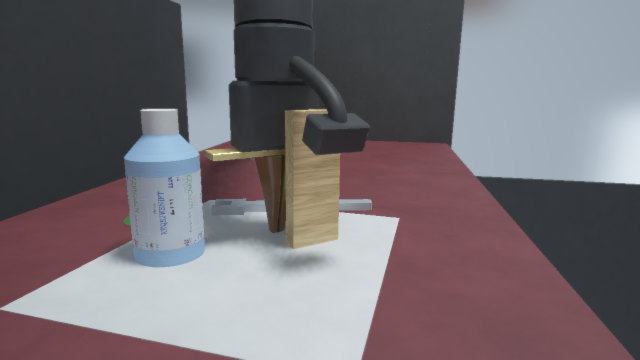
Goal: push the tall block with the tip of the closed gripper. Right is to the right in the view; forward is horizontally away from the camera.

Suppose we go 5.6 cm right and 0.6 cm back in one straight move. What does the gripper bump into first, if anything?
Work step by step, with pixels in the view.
Path of the gripper's tip: (276, 231) to (333, 234)
Height above the table: 0.4 cm to 0.4 cm
After 0.7 cm, a finger hits the tall block at (285, 157).
Answer: The tall block
